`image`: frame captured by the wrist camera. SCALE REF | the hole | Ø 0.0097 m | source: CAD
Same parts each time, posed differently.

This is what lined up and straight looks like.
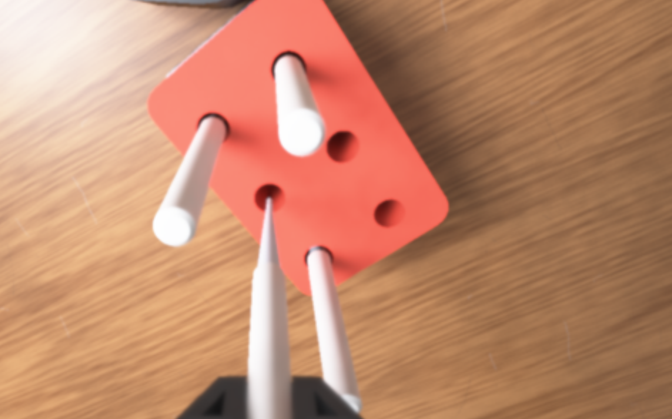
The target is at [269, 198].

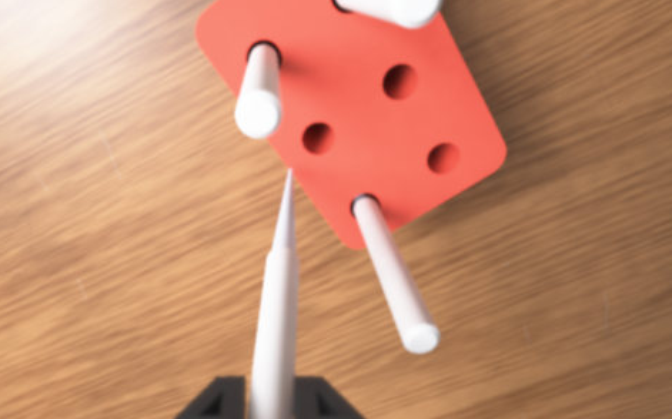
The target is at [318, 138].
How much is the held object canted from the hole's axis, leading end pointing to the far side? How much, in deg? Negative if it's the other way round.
-6.1

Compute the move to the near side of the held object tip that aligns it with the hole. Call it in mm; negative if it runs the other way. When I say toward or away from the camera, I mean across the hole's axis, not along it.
6
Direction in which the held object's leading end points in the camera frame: [0.07, -0.59, 0.80]

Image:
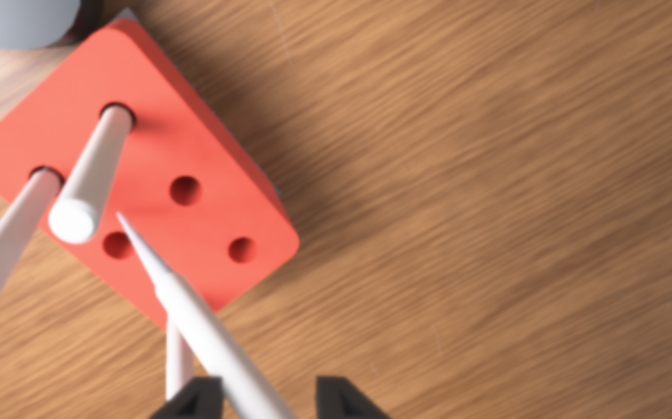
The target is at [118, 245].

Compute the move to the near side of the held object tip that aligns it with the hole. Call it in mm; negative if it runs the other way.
-11
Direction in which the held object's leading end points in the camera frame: [-0.50, -0.42, 0.76]

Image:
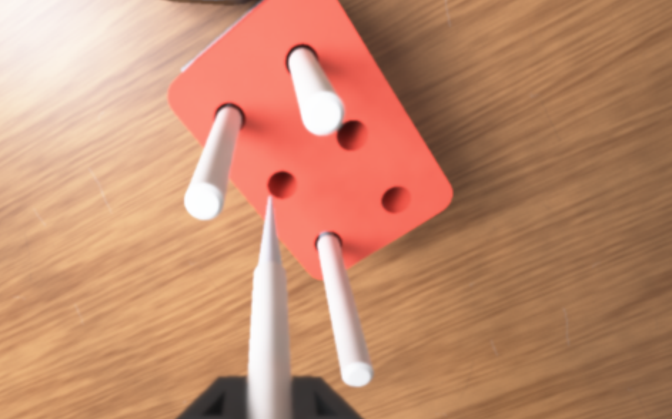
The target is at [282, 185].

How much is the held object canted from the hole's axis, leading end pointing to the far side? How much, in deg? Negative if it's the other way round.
-0.5
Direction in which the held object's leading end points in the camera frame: [0.00, -0.49, 0.87]

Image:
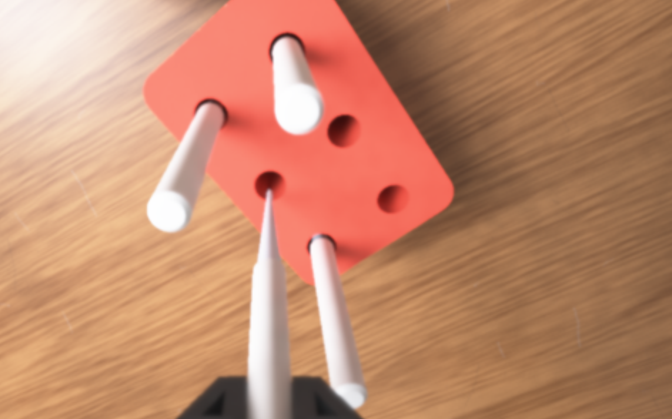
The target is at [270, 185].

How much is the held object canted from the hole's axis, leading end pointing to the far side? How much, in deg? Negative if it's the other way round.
-1.3

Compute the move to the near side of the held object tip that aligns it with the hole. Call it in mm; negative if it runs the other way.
2
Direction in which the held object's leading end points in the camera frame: [0.00, -0.51, 0.86]

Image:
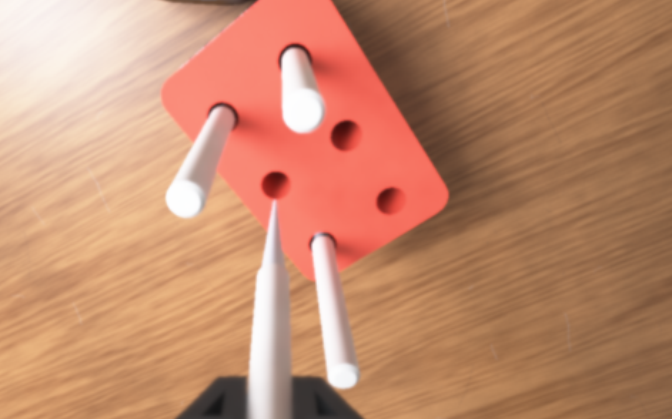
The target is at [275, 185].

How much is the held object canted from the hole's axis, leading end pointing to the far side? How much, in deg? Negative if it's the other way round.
0.1

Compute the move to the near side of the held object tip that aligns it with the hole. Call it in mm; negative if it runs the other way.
2
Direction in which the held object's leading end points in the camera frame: [0.02, -0.48, 0.88]
